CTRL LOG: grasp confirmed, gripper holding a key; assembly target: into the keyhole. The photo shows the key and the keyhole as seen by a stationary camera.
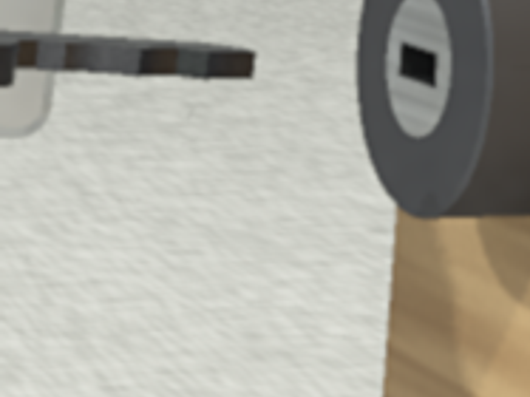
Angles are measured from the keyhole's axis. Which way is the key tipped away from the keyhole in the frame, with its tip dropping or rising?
dropping
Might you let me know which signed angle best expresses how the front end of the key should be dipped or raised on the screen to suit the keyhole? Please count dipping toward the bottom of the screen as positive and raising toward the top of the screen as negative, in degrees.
-3°
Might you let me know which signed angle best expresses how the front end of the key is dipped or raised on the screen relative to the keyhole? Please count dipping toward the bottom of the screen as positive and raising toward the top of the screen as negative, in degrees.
+3°
